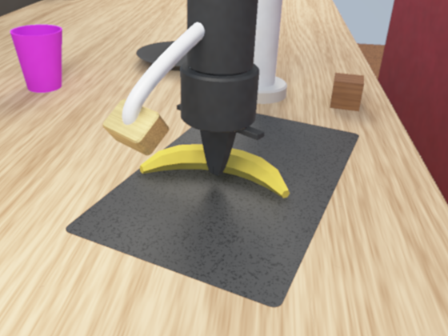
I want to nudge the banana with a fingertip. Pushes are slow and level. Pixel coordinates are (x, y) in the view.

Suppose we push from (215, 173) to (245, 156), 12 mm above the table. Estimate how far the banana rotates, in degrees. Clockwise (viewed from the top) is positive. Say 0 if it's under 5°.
-20
